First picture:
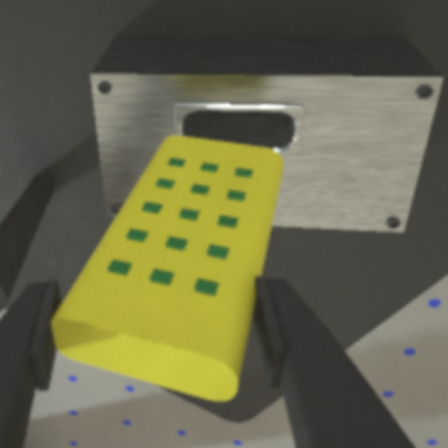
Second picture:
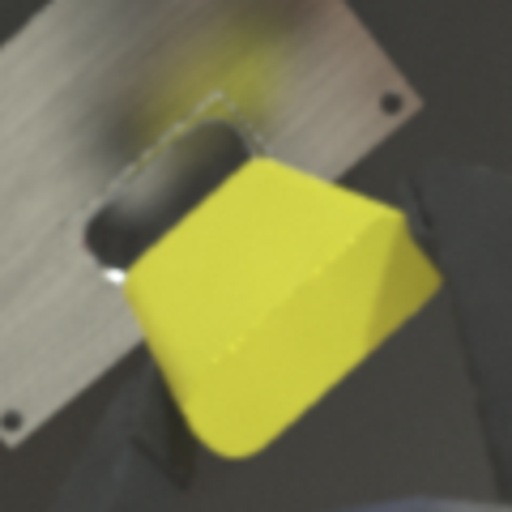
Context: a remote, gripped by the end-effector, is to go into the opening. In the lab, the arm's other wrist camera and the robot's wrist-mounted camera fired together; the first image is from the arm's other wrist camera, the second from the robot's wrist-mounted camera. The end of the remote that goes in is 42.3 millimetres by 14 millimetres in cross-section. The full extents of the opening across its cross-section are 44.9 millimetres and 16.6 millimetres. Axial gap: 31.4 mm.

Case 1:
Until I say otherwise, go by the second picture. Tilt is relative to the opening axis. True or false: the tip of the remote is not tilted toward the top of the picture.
True
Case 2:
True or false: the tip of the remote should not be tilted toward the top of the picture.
False
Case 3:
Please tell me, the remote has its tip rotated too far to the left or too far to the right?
Too far to the left.
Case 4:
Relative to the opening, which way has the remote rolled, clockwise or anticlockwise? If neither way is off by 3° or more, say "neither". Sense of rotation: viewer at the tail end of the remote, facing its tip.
neither
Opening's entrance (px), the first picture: (237, 131)
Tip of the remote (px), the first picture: (220, 159)
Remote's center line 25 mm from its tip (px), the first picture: (203, 201)
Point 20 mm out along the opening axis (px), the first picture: (237, 157)
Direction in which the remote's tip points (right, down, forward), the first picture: [0.32, -0.49, 0.81]
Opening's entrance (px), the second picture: (167, 200)
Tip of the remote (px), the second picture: (210, 241)
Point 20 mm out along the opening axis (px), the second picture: (168, 224)
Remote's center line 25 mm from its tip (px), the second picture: (234, 262)
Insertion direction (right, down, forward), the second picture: [-0.08, -0.37, 0.92]
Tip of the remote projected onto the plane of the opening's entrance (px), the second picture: (204, 201)
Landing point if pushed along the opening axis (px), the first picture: (222, 117)
